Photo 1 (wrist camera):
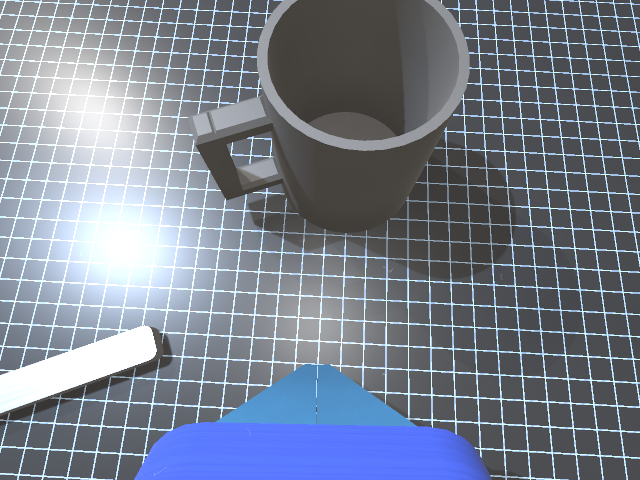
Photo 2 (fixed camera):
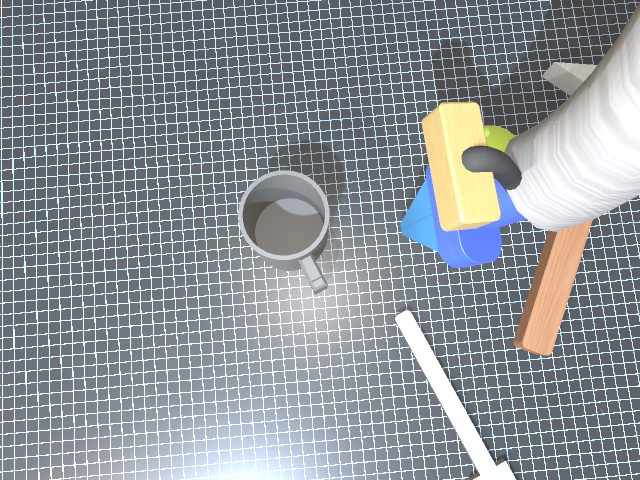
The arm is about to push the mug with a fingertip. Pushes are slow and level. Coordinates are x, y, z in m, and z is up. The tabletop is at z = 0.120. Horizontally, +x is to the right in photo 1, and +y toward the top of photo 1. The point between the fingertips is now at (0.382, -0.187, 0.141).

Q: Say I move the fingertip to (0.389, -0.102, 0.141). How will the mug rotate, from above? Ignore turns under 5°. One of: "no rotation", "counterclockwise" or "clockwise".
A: no rotation

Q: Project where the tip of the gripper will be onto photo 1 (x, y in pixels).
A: (333, 182)

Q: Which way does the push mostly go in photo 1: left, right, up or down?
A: up

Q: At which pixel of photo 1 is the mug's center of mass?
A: (338, 136)

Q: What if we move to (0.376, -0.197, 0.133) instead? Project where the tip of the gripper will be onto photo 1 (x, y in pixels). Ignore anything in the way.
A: (303, 394)

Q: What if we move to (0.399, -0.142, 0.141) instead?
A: (357, 264)
